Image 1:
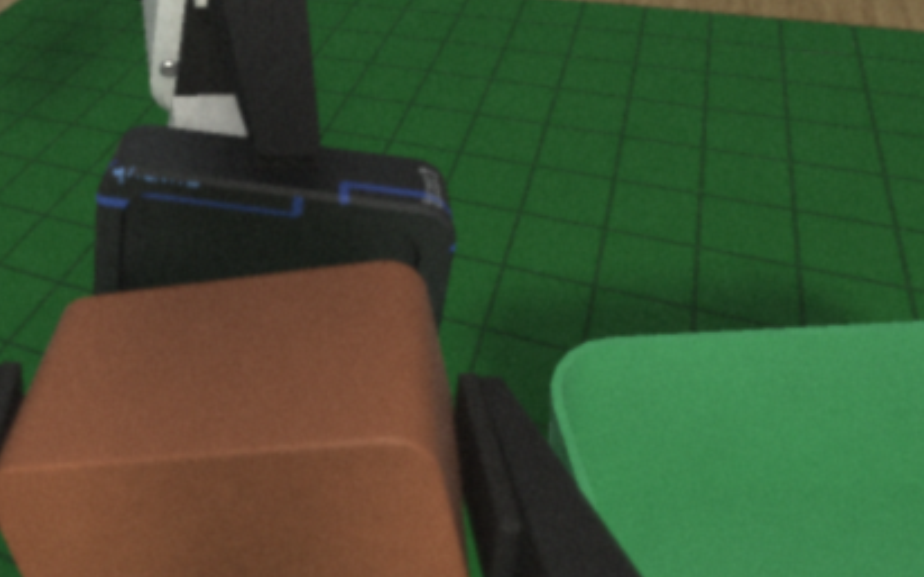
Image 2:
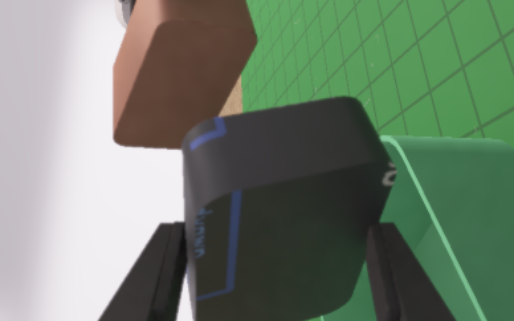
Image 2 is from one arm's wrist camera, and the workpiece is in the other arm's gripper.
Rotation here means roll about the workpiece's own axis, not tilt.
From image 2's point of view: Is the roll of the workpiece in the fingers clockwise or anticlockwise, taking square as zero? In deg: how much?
16° clockwise
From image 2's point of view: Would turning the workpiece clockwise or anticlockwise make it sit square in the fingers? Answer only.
anticlockwise
